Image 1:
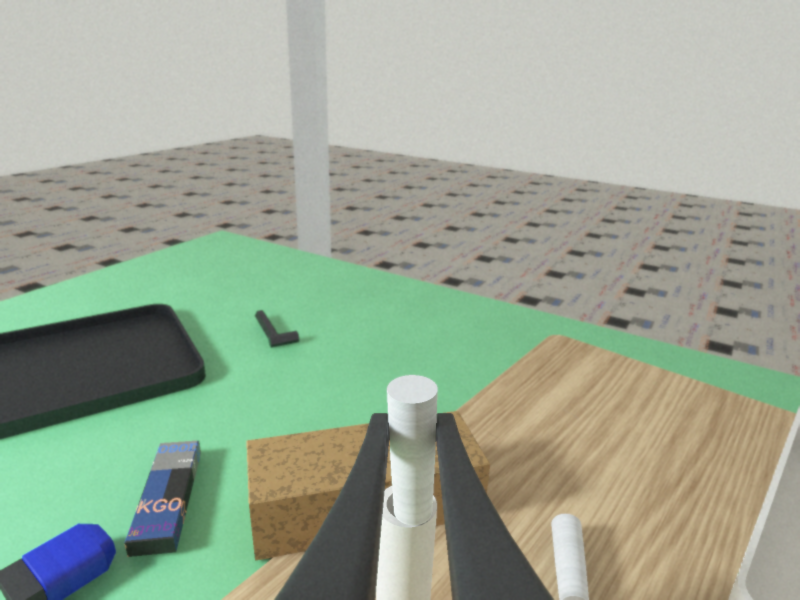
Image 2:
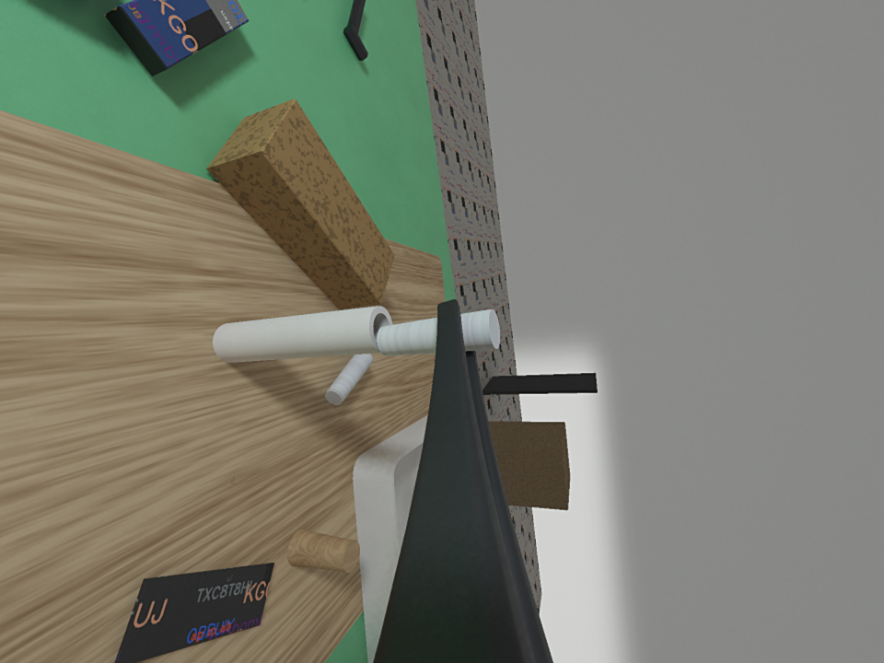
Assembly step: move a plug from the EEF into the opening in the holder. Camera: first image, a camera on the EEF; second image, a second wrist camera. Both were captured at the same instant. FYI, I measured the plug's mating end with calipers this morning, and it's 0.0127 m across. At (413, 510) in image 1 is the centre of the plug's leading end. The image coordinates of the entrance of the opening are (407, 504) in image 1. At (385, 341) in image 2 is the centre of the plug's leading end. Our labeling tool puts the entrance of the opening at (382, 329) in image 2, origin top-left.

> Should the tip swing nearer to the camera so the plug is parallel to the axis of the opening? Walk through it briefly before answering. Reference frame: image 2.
If it were straight, the plug would be seen about 60° from end-on
It's seen about 59° from end-on
Its rear end leans 60 - 59 = 1° nearer to the camera, so its tip points further from the camera
=> Yes
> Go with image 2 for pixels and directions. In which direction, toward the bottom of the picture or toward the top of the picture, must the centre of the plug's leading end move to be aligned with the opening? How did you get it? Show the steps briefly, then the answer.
Tip at (385, 341), opening at (382, 329)
Gap along the axis ≈ 2.8 mm
Pushed straight in, it lands at (379, 341)
Its miss has a component of 12.0 px toward the bottom of the picture
Scale that way ≈ 2.58 px/mm
Offset = 12.0 / 2.58 = 4.7 mm
=> Up
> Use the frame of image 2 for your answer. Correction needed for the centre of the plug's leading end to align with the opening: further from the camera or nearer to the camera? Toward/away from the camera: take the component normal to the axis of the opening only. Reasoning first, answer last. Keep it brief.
Image 2: tip at (385, 341), opening at (382, 329)
Image 1: tip at (413, 510), opening at (407, 504)
Let g be the gap along the axis, d the offset away from image 2's camera, and s the offset downward in image 2
s ≈ 4.7 mm
In image 2 it looks 0.9 mm out along the axis: 0.86 g + 0.5 d - 0.01 s = 0.9
In image 1 it looks 1.8 mm across the axis (right is positive): 0.61 d + 0.79 s = 1.8
Solving: g = 2.9 mm, d = -3.1 mm
=> Further
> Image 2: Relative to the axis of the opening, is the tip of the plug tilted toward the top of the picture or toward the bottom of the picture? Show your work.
Tip at (385, 341)
30 mm back along its center line: (458, 333)
If it were straight, that would be at (459, 335)
The difference has a component of 2.7 px toward the top of the picture
At about 2.84 px/mm, that's 2.7 / 2.84 = 1.0 mm
Its rear end leans asin(1.0 / 30) = 2° that way, so its tip points toward the bottom of the picture
=> Down
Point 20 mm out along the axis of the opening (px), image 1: (409, 452)
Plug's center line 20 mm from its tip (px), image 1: (412, 457)
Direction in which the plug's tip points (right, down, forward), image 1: [0.01, 0.91, 0.42]
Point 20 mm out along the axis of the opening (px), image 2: (428, 325)
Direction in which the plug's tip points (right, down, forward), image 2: [-0.92, 0.11, 0.39]
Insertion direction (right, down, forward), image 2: [-0.93, 0.08, 0.36]
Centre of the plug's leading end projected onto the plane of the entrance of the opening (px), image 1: (412, 517)
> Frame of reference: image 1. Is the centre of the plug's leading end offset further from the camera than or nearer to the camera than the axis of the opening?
Nearer
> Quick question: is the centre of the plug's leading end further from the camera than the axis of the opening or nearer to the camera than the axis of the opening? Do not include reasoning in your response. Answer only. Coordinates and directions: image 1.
Nearer
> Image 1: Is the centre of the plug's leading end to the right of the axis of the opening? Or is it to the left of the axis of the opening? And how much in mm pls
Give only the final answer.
1.9 mm right
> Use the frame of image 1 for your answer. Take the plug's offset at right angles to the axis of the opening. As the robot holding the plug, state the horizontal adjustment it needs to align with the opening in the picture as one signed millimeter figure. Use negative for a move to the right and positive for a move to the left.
+1.9 mm
